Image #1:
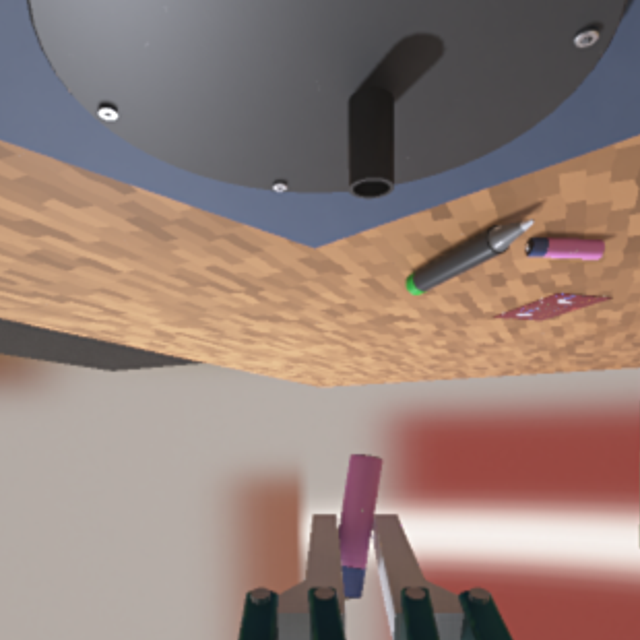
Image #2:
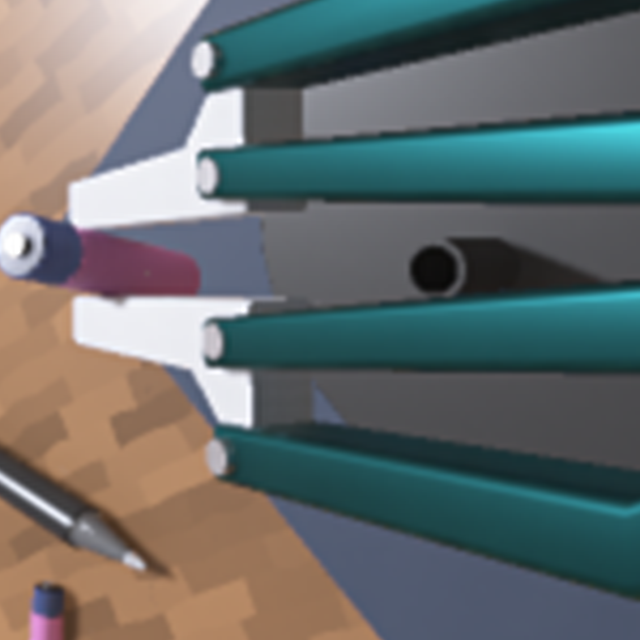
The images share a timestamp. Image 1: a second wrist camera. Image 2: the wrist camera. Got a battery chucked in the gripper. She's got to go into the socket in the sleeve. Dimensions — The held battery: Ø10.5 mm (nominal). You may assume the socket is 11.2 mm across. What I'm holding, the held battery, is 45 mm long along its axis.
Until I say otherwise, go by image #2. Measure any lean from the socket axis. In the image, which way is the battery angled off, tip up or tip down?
Tip down
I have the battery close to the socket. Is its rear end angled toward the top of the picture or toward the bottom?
Top
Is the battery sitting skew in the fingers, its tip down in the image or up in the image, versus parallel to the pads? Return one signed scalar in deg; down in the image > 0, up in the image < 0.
9
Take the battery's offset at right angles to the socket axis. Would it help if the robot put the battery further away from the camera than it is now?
No
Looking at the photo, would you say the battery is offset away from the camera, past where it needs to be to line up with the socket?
Yes
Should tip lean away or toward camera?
toward
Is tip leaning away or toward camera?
away
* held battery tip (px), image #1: (366, 456)
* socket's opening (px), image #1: (371, 188)
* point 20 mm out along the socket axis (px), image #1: (371, 256)
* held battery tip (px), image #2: (176, 281)
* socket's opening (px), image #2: (433, 270)
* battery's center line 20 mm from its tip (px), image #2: (110, 266)
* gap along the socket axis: 80 mm
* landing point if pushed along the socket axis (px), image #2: (408, 264)
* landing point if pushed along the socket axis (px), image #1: (365, 197)
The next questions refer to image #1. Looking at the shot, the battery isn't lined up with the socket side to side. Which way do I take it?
Right
